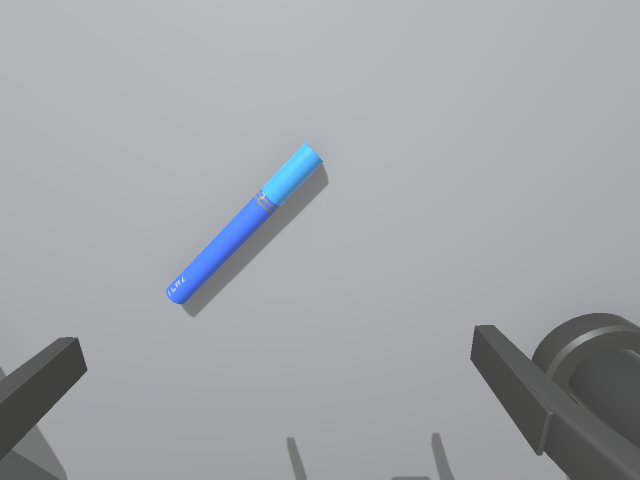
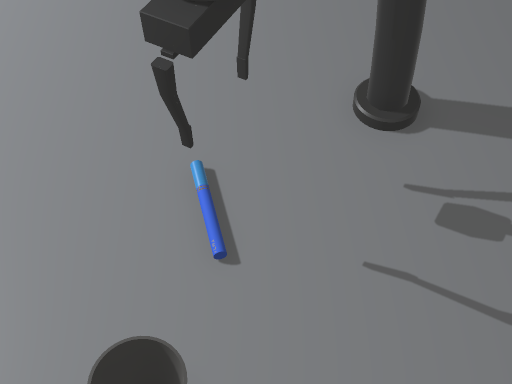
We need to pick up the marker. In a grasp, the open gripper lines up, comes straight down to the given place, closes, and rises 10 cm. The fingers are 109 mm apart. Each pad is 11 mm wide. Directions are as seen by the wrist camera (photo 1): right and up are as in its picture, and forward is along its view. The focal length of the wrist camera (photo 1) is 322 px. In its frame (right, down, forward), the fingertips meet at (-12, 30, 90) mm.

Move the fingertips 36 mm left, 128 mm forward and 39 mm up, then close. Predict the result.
It's held firmly, and lifts cleanly.

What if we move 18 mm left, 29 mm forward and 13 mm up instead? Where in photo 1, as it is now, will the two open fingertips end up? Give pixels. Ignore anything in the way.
(90, 291) and (386, 283)
